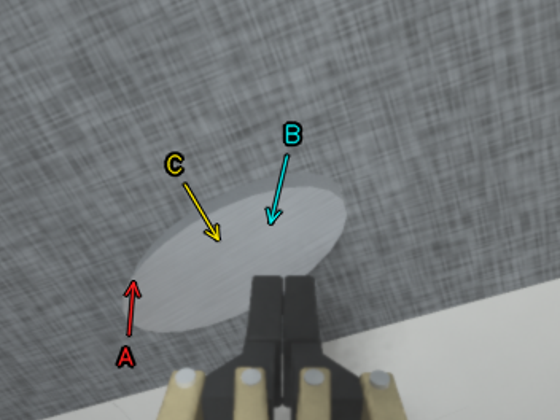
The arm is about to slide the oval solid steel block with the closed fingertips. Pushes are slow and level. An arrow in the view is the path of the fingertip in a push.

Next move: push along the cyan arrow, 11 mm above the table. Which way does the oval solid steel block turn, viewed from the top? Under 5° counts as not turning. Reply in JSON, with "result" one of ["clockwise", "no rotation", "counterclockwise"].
{"result": "clockwise"}

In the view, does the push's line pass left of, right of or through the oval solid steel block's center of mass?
Right of it

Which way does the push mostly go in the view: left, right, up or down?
down
